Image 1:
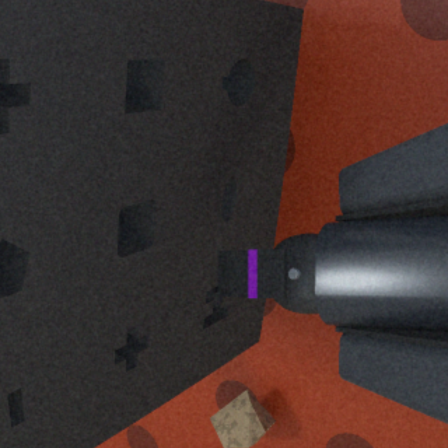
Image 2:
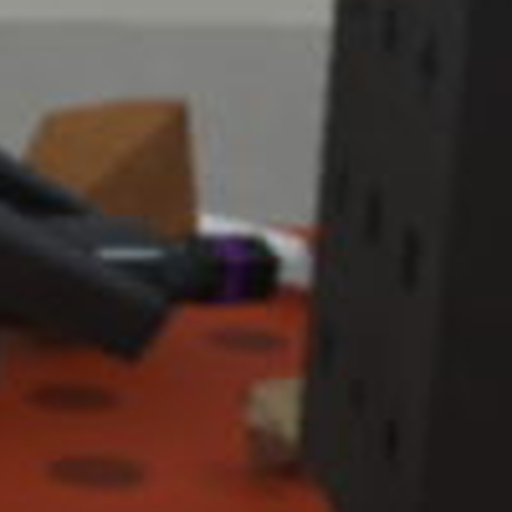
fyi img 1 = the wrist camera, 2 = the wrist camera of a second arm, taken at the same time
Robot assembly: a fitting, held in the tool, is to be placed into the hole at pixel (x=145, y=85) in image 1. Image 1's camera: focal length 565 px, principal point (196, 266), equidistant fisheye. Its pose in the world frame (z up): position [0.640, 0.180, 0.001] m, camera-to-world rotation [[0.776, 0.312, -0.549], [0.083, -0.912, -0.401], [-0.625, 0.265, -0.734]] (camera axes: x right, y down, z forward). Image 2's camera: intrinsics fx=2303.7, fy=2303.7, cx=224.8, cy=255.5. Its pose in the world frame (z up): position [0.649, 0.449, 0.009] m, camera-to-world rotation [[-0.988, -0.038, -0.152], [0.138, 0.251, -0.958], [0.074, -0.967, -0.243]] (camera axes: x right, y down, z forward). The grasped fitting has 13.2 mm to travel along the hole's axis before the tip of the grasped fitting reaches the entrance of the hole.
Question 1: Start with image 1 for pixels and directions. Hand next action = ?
Tilt the fitting's tail end 18 degrees toward the bottom of the picture and 9 degrees further from the camera, pivoting on its tip. Roll it 16 degrees anticlockwise, as seen from its tail end. Move the fitting 2.48 cm toward the top of the picture and 1.82 cm nearer to the camera. Then slide it straight in.
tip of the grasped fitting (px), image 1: (231, 273)
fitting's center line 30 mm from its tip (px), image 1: (401, 273)
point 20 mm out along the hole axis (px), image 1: (256, 104)
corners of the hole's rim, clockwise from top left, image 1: (127, 59), (165, 59), (161, 110), (124, 114)
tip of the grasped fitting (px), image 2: (266, 269)
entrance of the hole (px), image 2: (409, 263)
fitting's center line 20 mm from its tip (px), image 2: (138, 271)
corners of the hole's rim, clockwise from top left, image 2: (406, 225), (419, 240), (413, 303), (400, 286)
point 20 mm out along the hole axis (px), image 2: (255, 257)
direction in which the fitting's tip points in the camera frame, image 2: [0.88, -0.01, 0.48]
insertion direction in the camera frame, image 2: [0.99, 0.04, 0.15]
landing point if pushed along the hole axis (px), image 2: (359, 272)
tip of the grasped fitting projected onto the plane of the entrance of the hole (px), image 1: (171, 250)

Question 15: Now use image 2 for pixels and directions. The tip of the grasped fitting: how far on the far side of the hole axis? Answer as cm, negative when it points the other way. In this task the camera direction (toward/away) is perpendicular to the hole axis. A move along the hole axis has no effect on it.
+3.07

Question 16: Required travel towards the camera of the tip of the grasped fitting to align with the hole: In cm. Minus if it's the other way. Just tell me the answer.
+3.07
